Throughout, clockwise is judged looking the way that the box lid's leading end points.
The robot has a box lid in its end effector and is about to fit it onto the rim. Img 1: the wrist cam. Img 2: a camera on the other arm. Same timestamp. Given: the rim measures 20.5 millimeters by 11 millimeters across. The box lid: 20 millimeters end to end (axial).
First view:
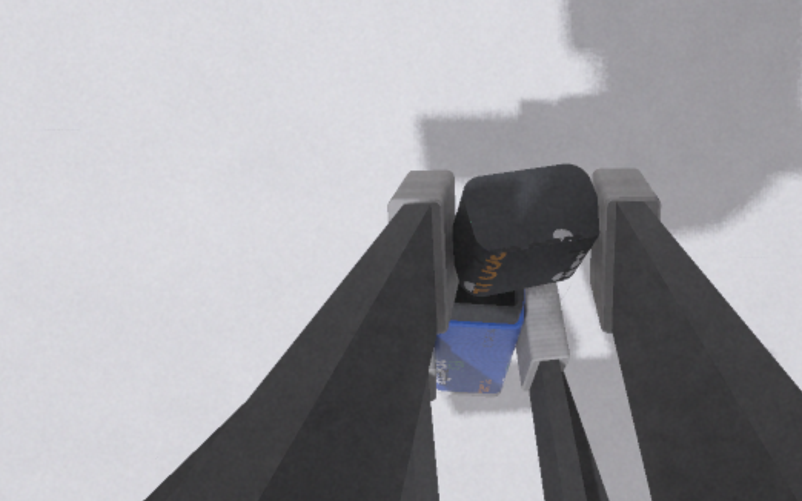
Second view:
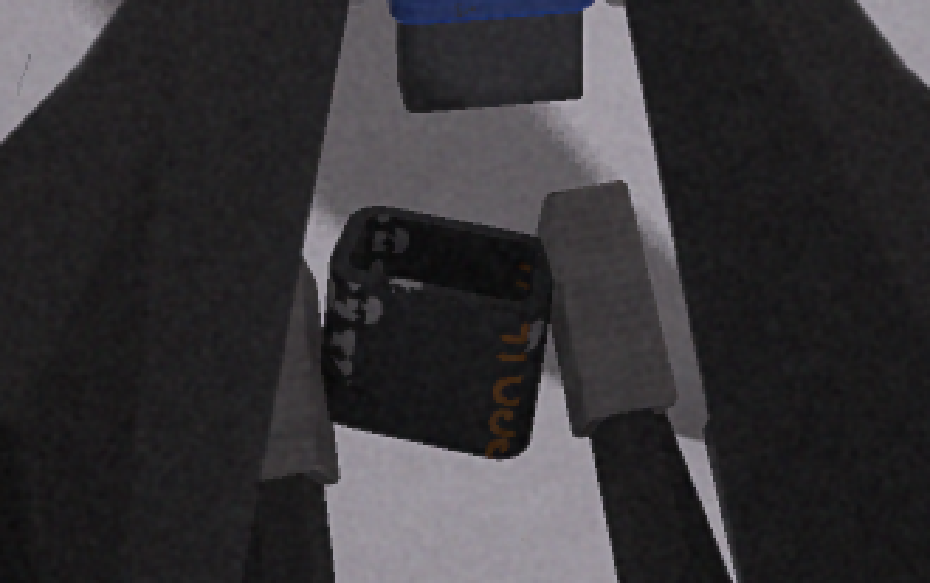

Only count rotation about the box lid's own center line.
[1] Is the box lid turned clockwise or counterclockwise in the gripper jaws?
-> counterclockwise
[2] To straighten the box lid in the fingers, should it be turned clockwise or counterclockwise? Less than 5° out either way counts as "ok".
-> clockwise
